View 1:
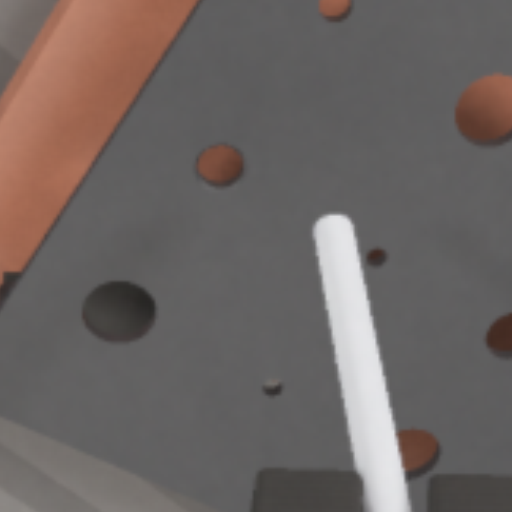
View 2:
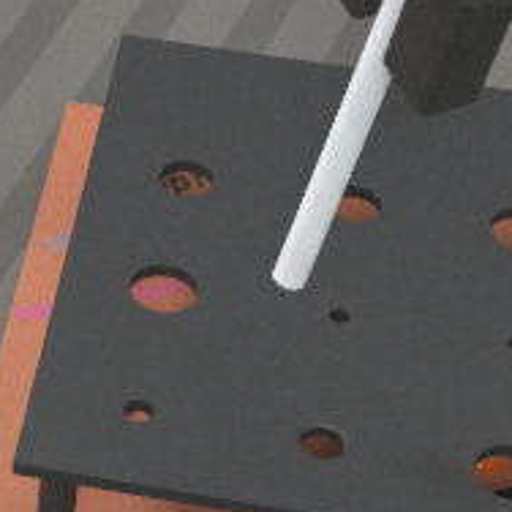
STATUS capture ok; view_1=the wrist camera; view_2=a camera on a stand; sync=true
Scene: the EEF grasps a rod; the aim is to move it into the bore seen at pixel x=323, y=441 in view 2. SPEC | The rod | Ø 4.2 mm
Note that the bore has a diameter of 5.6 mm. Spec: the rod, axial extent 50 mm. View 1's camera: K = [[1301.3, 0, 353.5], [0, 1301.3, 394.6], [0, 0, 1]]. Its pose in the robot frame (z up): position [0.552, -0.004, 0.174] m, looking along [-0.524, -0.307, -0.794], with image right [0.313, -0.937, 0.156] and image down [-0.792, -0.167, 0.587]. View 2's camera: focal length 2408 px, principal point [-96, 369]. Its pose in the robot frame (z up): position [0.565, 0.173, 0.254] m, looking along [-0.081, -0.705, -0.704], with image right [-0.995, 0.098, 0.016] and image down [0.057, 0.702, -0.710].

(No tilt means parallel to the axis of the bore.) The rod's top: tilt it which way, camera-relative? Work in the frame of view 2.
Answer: Toward the camera.
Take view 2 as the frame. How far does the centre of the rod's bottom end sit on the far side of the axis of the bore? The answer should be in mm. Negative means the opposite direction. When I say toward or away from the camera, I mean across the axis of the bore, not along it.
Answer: 7.5
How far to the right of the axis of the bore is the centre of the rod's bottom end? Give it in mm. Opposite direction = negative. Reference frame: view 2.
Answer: -8.0
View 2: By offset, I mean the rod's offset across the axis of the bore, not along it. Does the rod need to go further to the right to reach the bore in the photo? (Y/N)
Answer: Y
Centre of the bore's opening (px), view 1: [221, 168]
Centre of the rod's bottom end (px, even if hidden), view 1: [332, 226]
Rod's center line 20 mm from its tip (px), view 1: [358, 359]
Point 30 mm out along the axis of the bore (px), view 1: [242, 300]
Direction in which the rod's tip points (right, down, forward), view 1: [-0.14, -0.75, 0.65]
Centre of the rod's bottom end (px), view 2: [287, 281]
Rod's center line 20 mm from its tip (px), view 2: [340, 154]
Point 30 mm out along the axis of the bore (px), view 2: [357, 268]
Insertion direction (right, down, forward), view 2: [-0.02, 0.71, 0.70]
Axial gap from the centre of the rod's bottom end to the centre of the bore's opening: 19.2 mm
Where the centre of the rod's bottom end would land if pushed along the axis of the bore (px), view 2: [268, 389]
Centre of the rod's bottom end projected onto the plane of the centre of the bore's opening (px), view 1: [309, 149]
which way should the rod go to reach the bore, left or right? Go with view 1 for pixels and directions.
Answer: left
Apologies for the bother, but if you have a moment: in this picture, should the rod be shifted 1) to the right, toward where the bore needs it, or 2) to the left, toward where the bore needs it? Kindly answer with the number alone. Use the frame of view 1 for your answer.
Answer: 2
